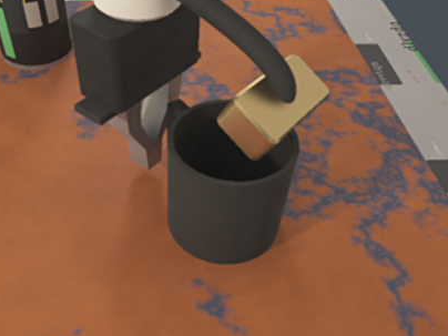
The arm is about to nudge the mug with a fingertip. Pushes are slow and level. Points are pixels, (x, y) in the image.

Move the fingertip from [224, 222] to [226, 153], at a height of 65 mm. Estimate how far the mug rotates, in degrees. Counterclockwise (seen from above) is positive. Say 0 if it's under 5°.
0

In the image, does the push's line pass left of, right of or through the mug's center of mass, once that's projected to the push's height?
Through it

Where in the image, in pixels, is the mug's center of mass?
[221, 184]

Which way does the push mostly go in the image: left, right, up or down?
up
